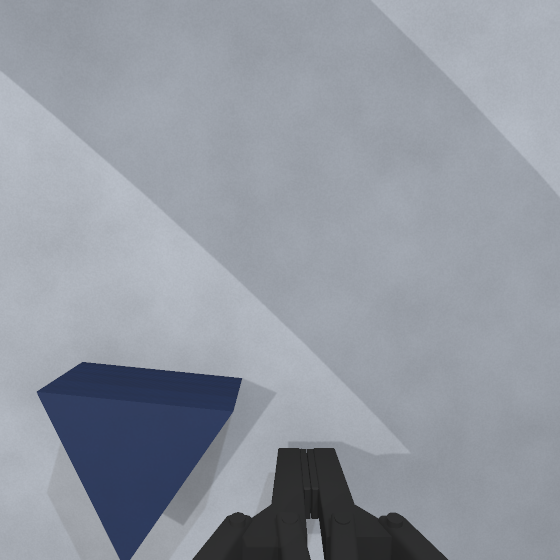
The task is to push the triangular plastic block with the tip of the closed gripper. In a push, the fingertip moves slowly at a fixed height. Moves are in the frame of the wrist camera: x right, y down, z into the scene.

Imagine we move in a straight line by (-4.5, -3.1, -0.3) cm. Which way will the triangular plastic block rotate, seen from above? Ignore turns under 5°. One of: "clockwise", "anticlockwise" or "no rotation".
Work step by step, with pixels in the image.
The push goes from (306, 461) to (190, 387).
In the image, it goes mostly left.
The center of mass is at (146, 436). Projected to the push's height, it's at (152, 427).
The push's line passes above the center of mass.
Pushing left, above the center of mass, turns it counterclockwise.
Answer: anticlockwise
